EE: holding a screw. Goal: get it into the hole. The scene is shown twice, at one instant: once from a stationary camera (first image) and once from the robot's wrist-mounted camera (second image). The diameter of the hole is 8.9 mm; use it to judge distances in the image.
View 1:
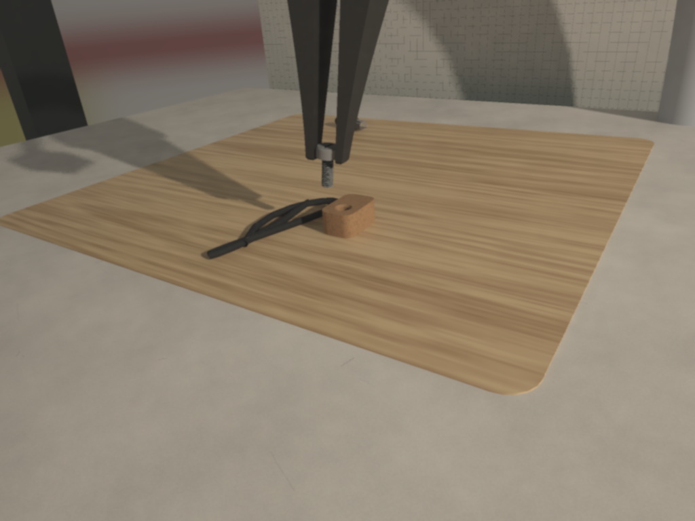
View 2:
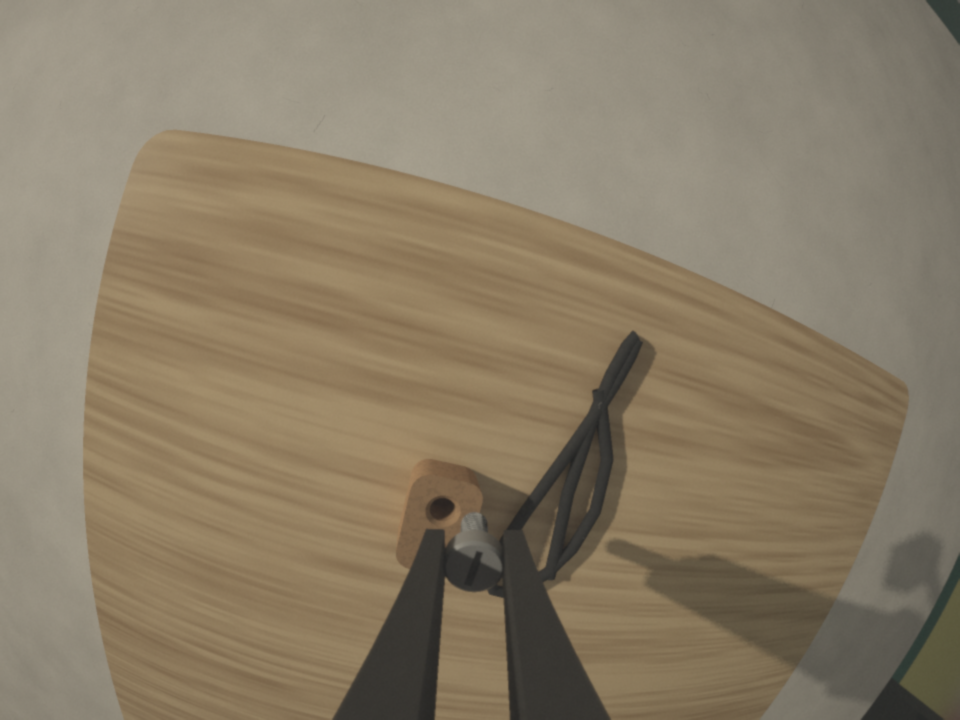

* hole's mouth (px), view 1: (343, 207)
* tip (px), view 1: (327, 185)
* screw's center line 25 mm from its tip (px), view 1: (327, 149)
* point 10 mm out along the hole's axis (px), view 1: (342, 193)
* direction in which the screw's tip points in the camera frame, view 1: [-0.03, 0.85, 0.52]
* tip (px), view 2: (474, 523)
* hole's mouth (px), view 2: (442, 511)
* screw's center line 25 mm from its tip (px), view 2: (473, 564)
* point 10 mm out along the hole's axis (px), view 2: (444, 524)
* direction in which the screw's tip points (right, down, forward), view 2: [-0.01, -0.07, 1.00]
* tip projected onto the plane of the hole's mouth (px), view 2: (468, 501)
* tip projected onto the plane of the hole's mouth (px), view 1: (329, 208)
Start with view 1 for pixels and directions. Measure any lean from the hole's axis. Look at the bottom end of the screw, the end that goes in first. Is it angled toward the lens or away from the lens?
away
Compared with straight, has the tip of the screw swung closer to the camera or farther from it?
farther
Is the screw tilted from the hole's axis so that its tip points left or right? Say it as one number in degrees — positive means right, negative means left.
-6
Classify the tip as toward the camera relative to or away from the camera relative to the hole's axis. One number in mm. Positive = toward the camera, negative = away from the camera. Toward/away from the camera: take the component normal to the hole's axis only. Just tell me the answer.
0.1
